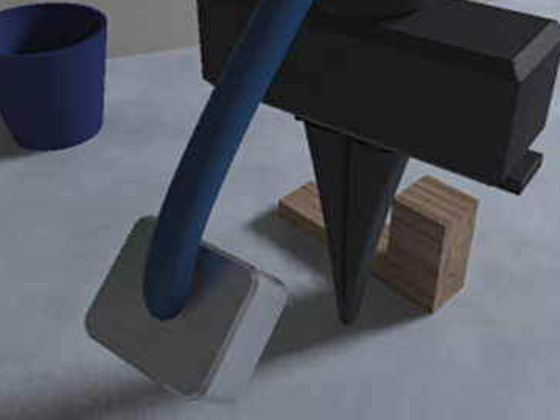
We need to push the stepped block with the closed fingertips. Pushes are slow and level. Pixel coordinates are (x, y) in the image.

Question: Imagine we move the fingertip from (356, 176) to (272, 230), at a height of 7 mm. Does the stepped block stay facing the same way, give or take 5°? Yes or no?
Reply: No
